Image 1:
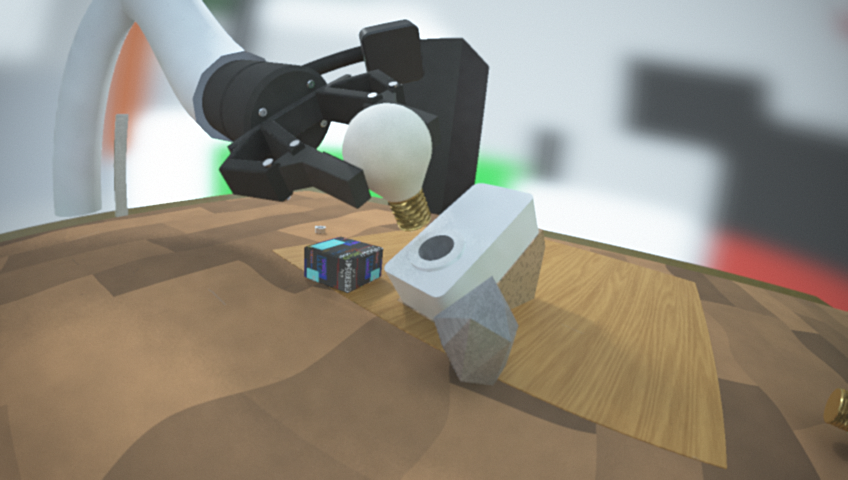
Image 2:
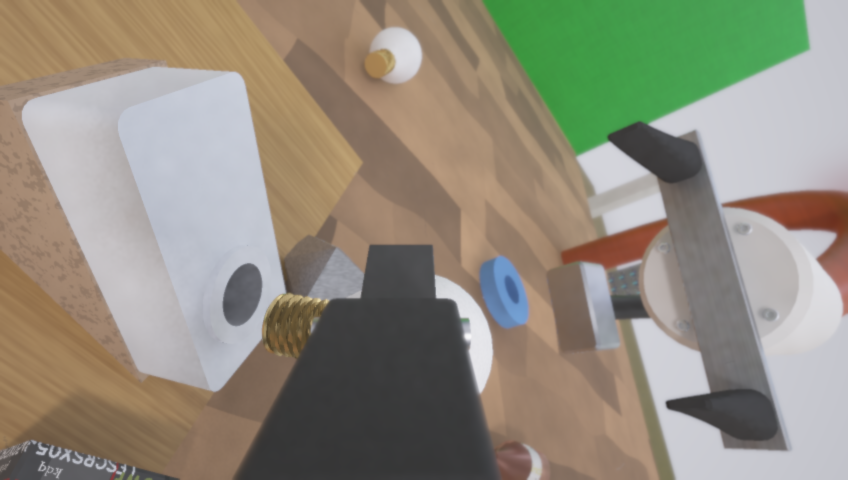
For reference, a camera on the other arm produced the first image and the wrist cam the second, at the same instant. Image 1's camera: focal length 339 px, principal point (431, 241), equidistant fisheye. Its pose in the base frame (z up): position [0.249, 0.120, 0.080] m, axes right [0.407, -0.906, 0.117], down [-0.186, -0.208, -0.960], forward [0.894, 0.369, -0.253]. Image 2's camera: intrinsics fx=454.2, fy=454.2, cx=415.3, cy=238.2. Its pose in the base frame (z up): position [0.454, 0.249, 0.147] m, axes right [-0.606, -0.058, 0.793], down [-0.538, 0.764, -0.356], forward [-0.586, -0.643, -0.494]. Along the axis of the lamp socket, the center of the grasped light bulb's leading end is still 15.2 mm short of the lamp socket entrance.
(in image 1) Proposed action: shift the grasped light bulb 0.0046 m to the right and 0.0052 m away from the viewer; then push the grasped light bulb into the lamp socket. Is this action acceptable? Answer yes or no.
No. That move goes the wrong way. Shift the grasped light bulb 0.0046 m to the right and 0.0052 m toward the viewer. Then push it straight in.
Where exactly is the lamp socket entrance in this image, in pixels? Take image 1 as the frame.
(436, 247)
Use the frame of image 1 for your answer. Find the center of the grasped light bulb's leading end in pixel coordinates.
(415, 221)
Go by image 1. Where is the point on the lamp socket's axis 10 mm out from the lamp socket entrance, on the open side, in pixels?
(429, 231)
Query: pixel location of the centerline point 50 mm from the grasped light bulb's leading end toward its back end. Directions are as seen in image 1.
(377, 124)
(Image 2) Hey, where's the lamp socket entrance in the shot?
(243, 294)
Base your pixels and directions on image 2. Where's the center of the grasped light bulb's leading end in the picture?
(278, 322)
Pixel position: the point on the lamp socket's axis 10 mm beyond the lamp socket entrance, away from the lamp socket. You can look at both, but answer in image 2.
(274, 300)
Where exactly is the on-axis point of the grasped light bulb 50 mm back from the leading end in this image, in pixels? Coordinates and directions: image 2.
(458, 356)
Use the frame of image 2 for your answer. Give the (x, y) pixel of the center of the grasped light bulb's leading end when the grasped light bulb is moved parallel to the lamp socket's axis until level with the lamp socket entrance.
(230, 312)
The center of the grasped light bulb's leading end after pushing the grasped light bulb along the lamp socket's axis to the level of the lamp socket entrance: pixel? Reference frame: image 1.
(425, 245)
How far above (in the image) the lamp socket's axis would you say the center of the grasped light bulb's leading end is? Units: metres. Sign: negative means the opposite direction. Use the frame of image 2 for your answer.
-0.0057
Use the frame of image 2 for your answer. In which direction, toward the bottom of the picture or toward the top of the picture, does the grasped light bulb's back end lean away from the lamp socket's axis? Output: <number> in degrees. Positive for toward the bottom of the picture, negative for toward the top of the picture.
-1
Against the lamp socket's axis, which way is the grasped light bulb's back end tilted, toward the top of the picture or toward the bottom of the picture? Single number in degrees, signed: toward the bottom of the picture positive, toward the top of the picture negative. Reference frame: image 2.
-1
